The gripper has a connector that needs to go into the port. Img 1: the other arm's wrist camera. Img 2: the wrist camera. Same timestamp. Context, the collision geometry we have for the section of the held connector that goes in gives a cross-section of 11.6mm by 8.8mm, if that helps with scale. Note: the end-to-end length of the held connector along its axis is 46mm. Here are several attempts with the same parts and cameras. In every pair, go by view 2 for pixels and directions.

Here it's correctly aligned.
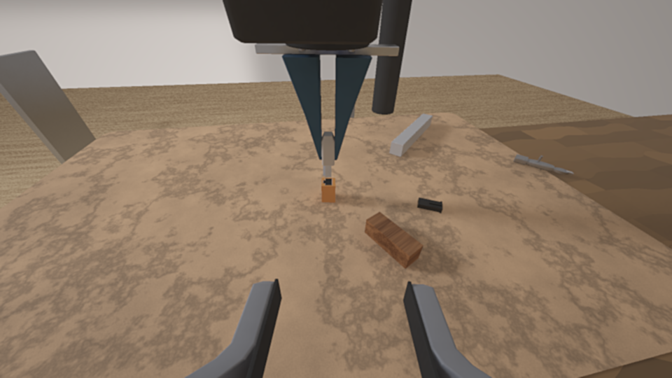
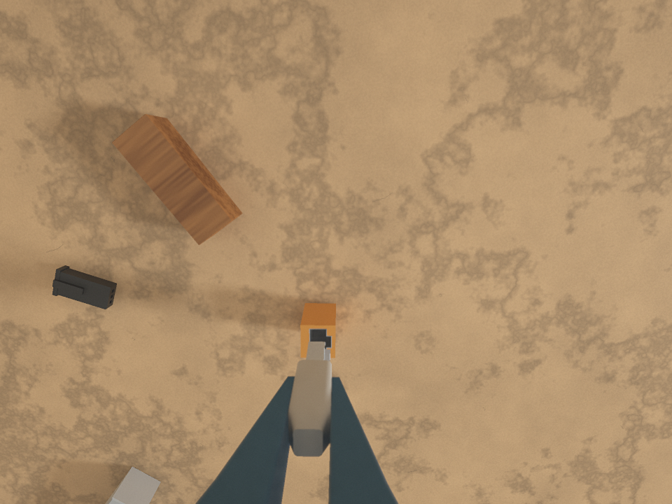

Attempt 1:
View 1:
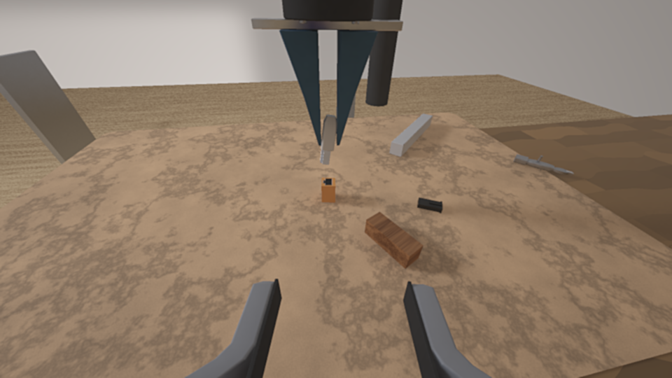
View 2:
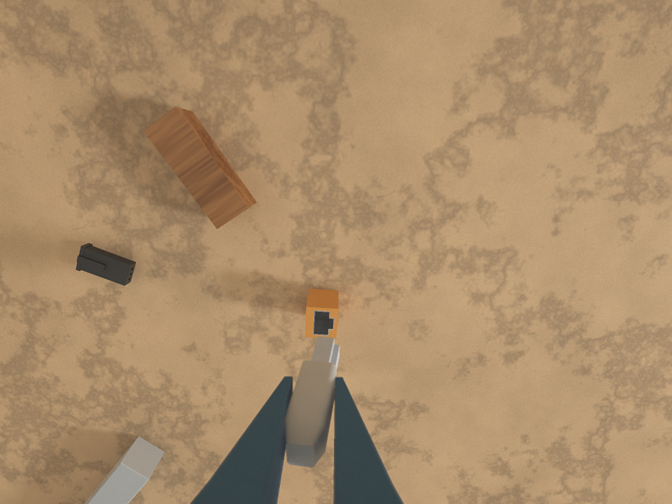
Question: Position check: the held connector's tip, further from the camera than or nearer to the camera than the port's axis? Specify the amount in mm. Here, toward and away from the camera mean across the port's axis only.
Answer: Nearer, 2.3 mm

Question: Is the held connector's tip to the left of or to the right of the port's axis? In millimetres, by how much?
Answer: Right, 2.9 mm

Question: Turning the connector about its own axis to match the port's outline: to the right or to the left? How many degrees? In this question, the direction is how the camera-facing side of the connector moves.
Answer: Right, 3 deg

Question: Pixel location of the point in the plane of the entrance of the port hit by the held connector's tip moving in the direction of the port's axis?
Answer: (327, 319)

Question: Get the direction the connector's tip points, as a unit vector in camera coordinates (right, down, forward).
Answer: [0.14, -0.43, 0.89]

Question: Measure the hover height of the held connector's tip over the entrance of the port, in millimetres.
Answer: 25.9 mm
